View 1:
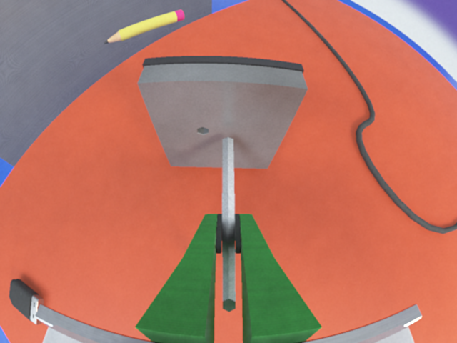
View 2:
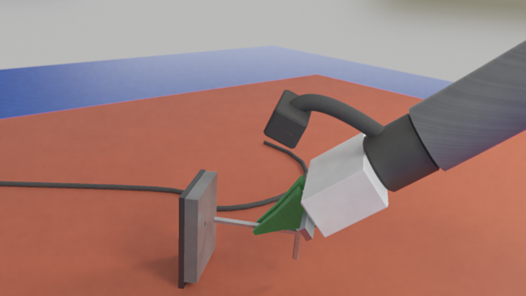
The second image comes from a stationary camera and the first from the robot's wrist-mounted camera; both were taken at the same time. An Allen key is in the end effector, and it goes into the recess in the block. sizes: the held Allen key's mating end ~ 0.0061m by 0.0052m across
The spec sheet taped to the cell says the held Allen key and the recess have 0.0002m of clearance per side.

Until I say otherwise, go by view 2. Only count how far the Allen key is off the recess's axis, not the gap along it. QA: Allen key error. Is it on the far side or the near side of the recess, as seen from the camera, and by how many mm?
Far side, 11.3 mm

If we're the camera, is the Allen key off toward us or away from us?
away from us

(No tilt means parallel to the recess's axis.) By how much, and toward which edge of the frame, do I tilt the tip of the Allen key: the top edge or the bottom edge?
2° toward the bottom edge

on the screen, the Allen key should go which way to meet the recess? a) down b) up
a
